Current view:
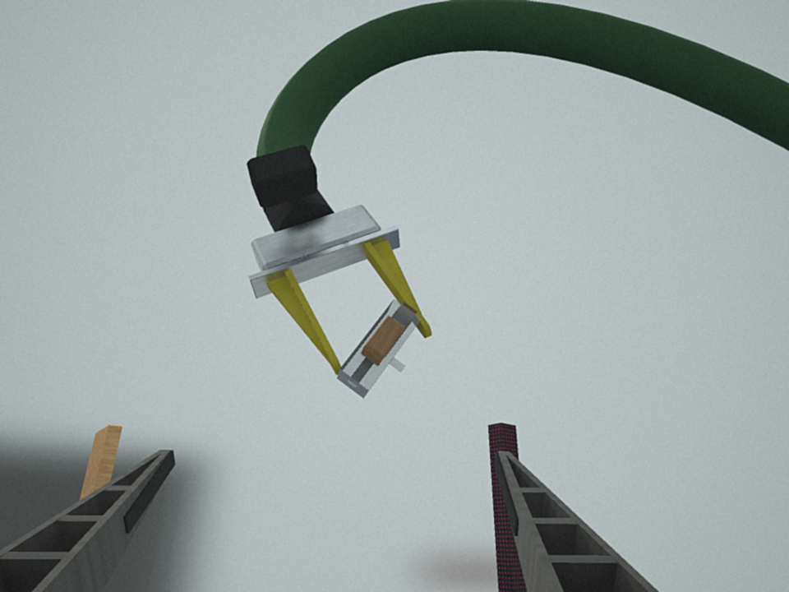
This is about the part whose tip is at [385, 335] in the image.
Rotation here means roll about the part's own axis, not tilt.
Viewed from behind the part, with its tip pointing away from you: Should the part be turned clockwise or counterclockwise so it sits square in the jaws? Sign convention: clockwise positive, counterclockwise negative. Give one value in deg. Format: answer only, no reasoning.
-30
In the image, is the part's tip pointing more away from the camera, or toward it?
Toward
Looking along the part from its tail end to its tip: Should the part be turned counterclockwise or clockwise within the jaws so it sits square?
Counterclockwise
